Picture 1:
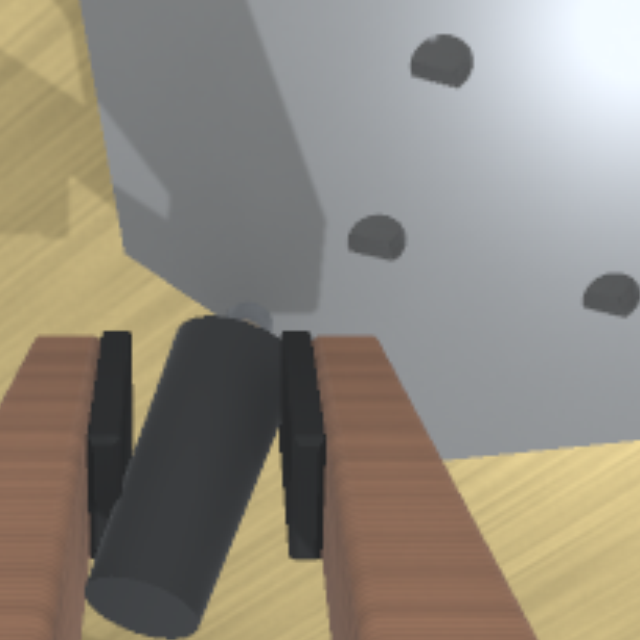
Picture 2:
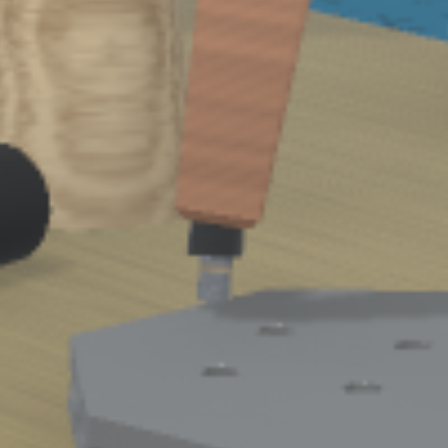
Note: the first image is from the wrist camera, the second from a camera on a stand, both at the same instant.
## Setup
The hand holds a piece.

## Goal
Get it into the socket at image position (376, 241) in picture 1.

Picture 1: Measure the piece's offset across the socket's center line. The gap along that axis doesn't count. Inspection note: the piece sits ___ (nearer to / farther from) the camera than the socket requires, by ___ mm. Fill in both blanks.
Farther from, 6.1 mm
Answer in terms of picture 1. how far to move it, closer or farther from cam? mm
closer, 6.1 mm
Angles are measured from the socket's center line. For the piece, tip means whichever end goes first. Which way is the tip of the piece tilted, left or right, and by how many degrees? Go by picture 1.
Right, 11 degrees
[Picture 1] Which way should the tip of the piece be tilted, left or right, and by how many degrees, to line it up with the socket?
Left, 11 degrees
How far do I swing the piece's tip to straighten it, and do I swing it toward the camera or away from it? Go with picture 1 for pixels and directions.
4°, toward the camera
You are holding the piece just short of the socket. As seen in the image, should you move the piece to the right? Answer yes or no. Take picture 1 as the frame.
Yes
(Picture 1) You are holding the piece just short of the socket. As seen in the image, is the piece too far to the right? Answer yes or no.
No
